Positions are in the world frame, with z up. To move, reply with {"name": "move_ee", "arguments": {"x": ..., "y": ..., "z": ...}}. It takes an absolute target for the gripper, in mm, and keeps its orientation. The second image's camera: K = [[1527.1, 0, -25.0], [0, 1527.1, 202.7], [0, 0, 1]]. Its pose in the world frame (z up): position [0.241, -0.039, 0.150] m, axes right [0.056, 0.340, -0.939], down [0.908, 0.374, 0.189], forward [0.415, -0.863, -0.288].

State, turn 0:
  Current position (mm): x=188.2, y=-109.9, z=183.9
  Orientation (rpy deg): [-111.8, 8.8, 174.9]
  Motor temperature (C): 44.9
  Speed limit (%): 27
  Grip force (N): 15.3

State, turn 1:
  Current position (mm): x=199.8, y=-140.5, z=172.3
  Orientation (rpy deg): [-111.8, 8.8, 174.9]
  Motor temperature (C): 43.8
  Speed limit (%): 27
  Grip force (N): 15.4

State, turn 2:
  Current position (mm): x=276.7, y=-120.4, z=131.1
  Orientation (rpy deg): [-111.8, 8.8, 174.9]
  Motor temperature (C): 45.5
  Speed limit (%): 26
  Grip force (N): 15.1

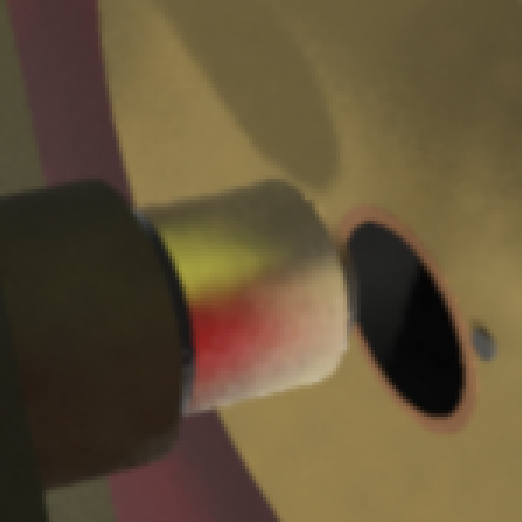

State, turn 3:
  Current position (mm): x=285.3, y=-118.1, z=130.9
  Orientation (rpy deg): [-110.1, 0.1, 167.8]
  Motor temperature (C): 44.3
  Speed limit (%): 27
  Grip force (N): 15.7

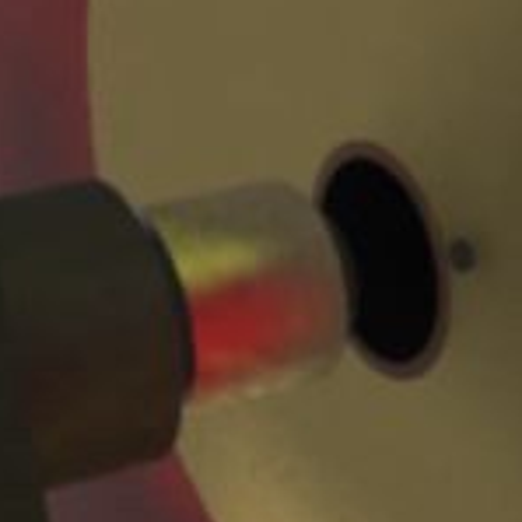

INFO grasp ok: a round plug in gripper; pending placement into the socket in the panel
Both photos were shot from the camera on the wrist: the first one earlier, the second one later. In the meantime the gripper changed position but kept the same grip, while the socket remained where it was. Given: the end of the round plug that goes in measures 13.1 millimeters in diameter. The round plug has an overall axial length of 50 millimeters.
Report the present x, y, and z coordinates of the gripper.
x=285.3, y=-118.1, z=130.9
